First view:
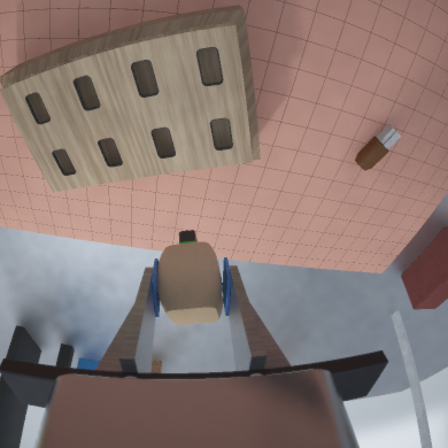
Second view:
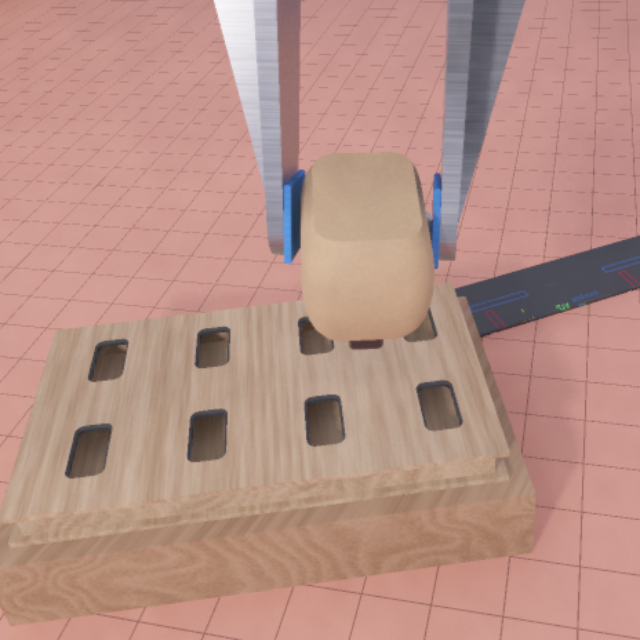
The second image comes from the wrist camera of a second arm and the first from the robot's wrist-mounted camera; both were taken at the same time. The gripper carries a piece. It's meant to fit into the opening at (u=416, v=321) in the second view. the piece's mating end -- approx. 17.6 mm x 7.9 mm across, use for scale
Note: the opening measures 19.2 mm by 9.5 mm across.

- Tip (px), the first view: (189, 239)
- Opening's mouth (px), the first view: (210, 67)
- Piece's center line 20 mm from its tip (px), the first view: (191, 276)
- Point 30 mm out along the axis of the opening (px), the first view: (210, 87)
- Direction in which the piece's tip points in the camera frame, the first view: [-0.06, -0.83, 0.55]
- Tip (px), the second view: (363, 321)
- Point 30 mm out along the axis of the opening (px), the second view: (413, 246)
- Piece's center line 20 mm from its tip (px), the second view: (364, 262)
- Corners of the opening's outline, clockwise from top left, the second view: (398, 306), (426, 303), (436, 337), (407, 341)
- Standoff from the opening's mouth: 0.053 m
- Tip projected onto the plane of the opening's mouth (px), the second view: (377, 478)
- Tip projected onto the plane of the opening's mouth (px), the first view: (193, 174)
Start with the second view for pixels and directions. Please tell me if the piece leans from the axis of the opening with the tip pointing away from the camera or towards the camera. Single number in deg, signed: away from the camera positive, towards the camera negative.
12
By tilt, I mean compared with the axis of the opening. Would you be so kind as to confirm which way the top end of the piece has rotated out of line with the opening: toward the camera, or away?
Toward
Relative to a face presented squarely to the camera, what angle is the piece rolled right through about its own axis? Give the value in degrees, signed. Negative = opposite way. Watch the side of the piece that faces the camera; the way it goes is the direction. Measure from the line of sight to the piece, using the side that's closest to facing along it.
4
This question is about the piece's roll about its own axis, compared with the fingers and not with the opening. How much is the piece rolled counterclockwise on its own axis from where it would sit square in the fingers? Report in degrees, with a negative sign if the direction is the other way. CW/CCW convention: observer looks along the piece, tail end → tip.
8
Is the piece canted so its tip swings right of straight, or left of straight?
Left
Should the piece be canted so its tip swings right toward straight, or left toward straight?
Right
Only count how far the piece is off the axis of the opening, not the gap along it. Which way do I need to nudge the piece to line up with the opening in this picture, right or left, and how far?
Right, 15 mm
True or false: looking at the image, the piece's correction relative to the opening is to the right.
True
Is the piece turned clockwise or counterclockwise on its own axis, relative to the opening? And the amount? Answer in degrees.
3 degrees clockwise
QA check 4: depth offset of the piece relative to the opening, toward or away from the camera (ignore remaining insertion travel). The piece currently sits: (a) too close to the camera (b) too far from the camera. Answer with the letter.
a
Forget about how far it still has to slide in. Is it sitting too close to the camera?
Yes
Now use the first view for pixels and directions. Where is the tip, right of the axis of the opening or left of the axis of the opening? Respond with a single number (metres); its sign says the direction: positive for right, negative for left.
-0.007
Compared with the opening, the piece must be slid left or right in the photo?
Right
